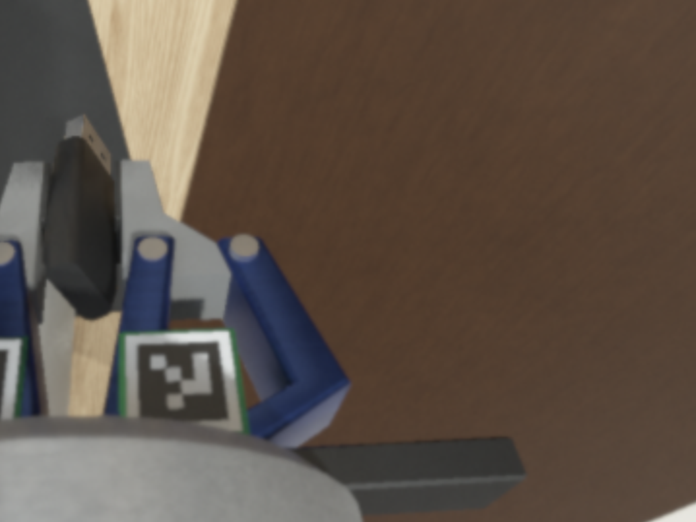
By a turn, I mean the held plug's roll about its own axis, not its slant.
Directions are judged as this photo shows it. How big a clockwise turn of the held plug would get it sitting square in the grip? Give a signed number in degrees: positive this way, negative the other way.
27.2
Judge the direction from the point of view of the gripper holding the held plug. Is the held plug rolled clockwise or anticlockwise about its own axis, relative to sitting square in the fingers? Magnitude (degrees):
anticlockwise, 27.2 degrees
